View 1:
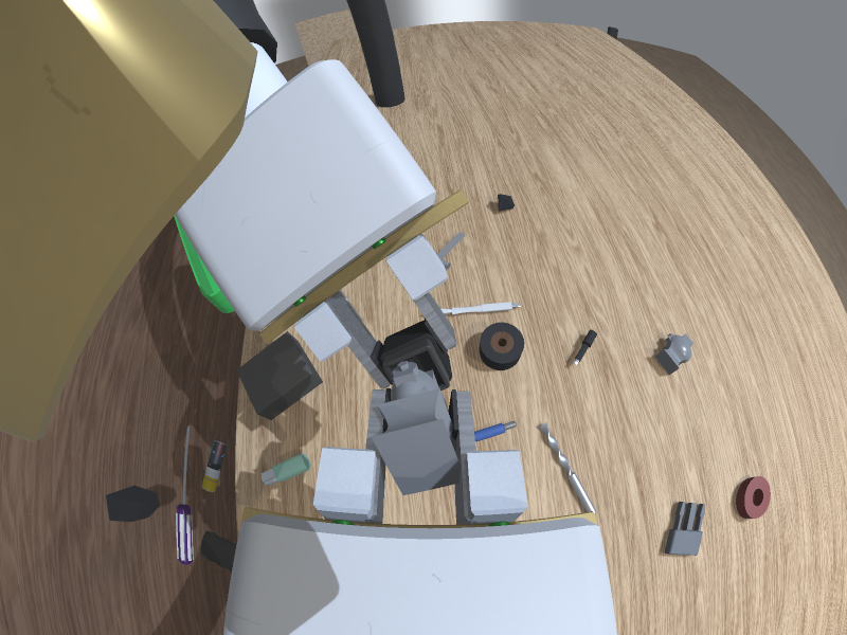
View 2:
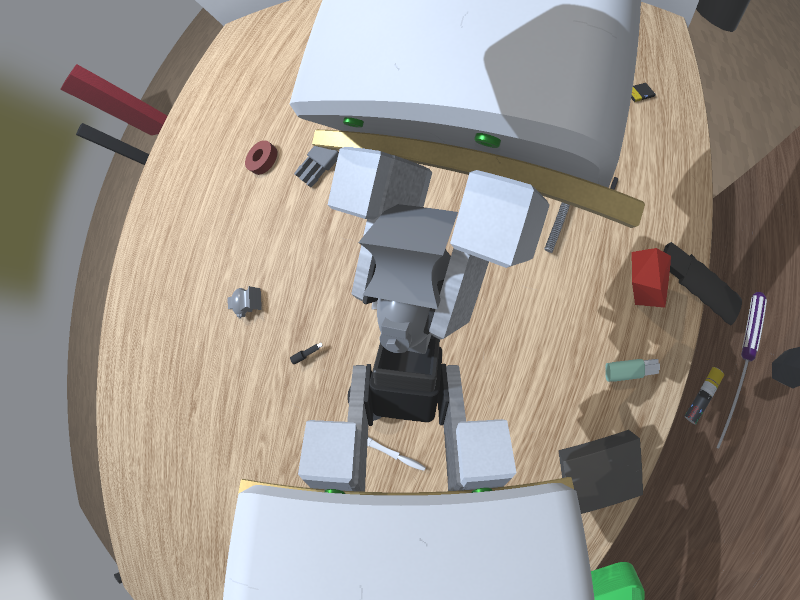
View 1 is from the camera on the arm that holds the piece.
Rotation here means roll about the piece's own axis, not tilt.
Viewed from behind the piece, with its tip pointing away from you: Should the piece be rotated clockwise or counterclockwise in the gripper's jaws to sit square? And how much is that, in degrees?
clockwise, 19°
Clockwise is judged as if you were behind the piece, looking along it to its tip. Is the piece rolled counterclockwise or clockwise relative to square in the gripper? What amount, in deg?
counterclockwise, 19°
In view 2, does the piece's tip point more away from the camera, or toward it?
away
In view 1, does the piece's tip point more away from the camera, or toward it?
away
